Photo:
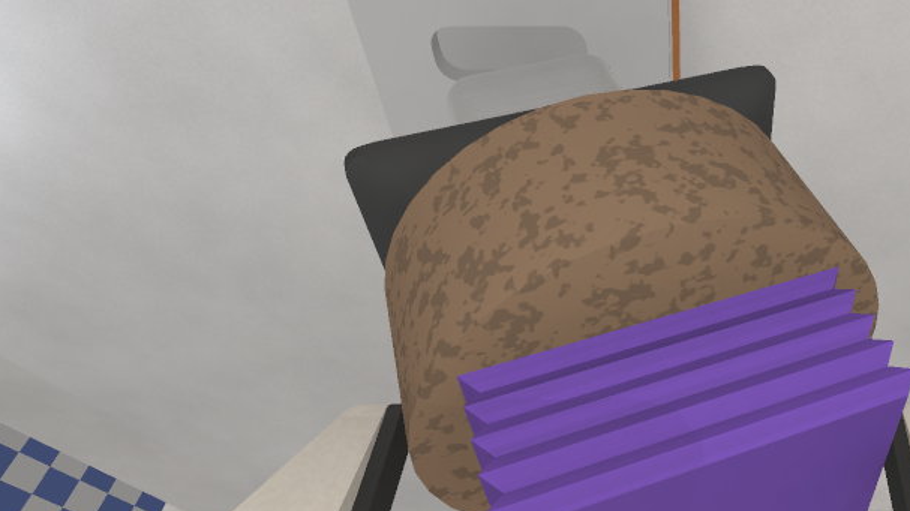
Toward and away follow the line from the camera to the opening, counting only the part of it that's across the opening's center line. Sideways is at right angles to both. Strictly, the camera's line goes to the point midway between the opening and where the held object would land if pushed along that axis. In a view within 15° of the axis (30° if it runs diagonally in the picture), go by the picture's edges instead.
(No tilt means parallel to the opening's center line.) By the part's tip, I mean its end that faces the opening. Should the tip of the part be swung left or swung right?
It should be swung right.

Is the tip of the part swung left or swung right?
It's swung left.

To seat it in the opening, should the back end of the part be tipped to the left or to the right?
left

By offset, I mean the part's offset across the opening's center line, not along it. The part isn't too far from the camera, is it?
No, it isn't.

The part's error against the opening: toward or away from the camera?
Toward

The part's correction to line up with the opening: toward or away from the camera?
Away

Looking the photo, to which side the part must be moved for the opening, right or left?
Left

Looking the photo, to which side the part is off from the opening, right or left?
Right

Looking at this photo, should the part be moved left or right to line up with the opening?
It should be moved left.
